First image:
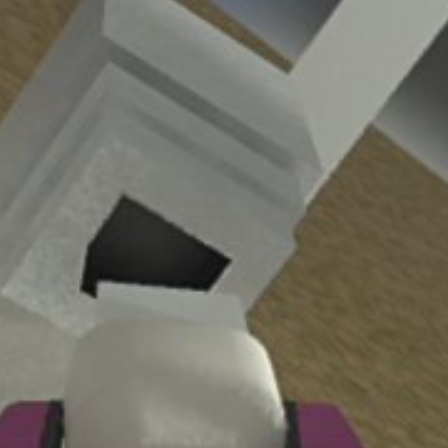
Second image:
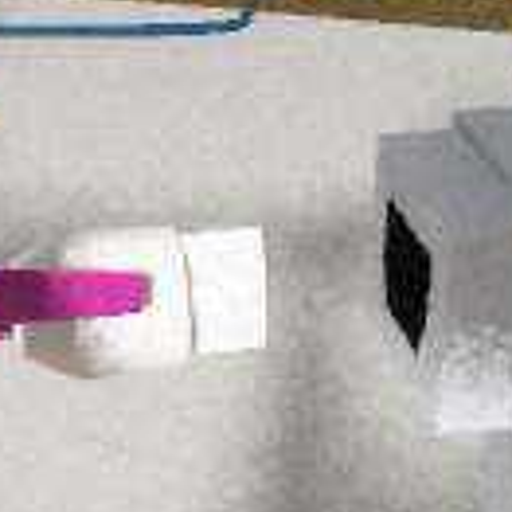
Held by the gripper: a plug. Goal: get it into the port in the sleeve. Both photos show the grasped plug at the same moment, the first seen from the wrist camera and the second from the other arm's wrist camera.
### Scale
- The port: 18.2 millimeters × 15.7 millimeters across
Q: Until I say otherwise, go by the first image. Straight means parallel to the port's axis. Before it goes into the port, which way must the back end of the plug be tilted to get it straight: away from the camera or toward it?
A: The back end must be tilted 2° toward the camera.
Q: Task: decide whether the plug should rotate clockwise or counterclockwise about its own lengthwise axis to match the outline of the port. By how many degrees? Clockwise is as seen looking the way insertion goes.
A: clockwise, 25 degrees
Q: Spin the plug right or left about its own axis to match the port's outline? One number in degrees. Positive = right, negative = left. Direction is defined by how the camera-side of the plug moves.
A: 25
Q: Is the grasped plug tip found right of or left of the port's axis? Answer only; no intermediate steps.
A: right
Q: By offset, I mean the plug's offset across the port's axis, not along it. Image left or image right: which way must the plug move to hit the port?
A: Image left
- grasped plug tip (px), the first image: (160, 339)
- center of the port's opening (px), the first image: (147, 270)
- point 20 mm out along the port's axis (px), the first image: (148, 340)
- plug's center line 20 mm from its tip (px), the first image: (173, 432)
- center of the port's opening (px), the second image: (405, 277)
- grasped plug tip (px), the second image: (248, 282)
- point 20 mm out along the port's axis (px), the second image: (258, 289)
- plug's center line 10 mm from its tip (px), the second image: (173, 291)
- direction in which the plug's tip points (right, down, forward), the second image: [0.96, -0.08, 0.26]
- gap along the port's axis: 21.5 mm
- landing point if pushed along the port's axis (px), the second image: (407, 269)
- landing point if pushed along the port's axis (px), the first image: (157, 263)
